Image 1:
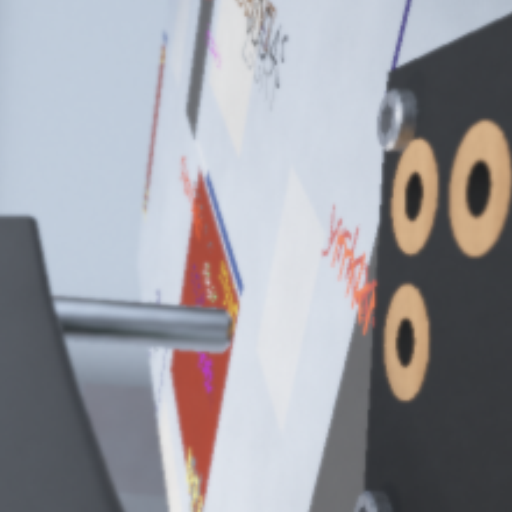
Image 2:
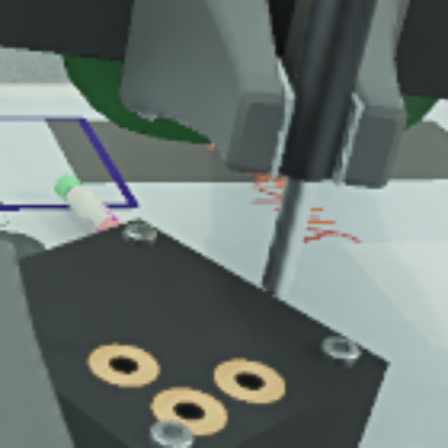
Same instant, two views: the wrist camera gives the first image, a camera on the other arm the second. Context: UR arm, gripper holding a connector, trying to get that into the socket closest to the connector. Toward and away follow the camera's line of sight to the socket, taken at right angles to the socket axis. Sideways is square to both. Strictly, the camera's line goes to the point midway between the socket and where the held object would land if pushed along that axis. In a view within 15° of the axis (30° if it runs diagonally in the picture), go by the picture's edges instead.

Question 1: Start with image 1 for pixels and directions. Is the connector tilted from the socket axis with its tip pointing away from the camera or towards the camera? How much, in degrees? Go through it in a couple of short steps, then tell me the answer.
If it were straight, the connector would be seen about 79° from end-on
It's seen about 77° from end-on
Its back end leans 79 - 77 = 2° towards the camera, so its tip points away from the camera
Answer: 2° away
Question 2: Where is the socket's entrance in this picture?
[405, 342]
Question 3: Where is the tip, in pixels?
[229, 331]
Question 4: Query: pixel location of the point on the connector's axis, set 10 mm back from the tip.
[117, 322]
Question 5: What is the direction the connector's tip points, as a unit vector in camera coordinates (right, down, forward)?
[1.00, 0.08, -0.01]
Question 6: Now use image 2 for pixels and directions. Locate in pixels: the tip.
[274, 290]
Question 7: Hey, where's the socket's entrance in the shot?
[249, 381]
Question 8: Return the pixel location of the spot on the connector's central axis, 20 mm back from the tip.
[307, 155]
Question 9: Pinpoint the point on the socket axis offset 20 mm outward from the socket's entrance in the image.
[282, 262]
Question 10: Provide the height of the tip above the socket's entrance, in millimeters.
15.7
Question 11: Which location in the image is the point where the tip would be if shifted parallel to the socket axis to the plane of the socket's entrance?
[249, 381]
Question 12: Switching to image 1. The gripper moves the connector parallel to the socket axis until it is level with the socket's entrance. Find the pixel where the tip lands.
[405, 342]
